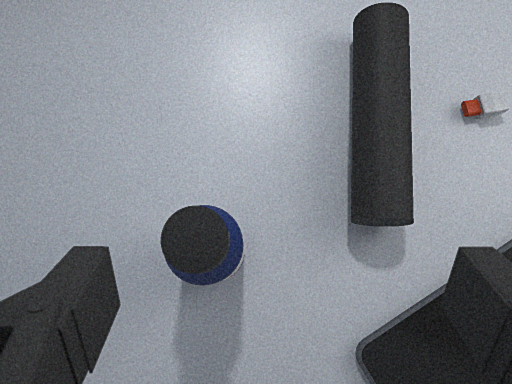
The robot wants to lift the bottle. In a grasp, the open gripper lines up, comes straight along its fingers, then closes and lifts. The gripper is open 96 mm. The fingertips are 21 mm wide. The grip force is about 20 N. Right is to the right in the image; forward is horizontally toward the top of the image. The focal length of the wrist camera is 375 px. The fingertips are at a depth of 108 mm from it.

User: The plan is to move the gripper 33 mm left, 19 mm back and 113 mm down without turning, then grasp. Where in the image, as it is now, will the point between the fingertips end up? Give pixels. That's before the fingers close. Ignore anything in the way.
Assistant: [209, 308]

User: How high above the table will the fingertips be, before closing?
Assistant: 30 mm

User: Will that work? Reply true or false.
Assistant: false
